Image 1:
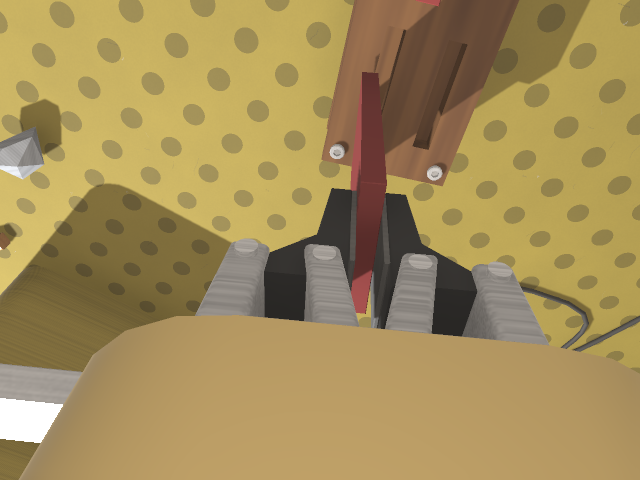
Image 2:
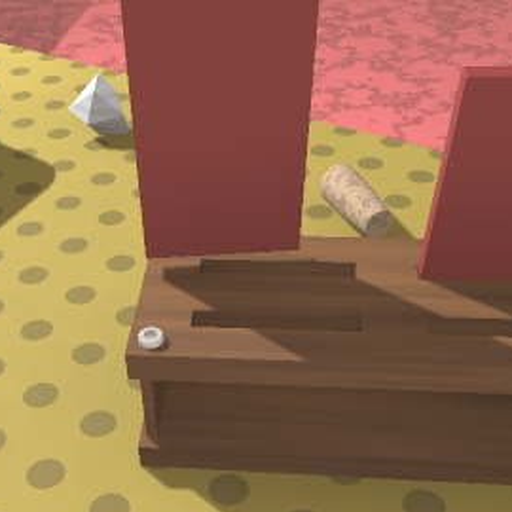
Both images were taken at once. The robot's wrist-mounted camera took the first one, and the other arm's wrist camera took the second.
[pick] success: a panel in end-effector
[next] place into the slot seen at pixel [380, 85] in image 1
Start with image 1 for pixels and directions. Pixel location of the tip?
(363, 125)
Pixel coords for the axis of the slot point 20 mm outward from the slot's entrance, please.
(382, 104)
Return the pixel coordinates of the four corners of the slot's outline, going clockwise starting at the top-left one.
(387, 25), (406, 29), (375, 138), (358, 134)
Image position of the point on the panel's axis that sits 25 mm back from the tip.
(363, 154)
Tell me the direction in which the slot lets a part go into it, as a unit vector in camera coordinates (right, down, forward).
[0.08, -0.59, 0.80]
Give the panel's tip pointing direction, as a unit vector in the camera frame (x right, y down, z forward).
[0.08, -0.59, 0.80]
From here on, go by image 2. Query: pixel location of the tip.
(221, 248)
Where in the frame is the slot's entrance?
(277, 268)
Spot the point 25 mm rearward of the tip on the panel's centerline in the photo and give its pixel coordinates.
(220, 156)
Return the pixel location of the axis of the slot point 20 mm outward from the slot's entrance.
(281, 197)
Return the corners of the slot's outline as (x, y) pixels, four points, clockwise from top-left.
(201, 259), (356, 262), (357, 277), (198, 273)
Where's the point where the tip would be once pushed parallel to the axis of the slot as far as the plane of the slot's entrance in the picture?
(221, 261)
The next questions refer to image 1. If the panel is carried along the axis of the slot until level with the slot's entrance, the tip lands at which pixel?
(363, 121)
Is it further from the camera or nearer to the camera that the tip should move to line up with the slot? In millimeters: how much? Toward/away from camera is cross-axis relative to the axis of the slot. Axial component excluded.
Nearer, 13.4 mm
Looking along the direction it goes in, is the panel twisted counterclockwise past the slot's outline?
Yes.
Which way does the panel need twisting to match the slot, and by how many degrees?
Clockwise, 8.0°
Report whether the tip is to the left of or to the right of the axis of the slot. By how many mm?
Left, 6.9 mm
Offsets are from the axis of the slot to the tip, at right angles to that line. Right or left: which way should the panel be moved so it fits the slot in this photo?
right
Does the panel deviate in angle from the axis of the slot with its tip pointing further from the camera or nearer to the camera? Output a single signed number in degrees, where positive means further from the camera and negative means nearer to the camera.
0.0
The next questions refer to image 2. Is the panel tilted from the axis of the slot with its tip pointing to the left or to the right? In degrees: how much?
0.0°
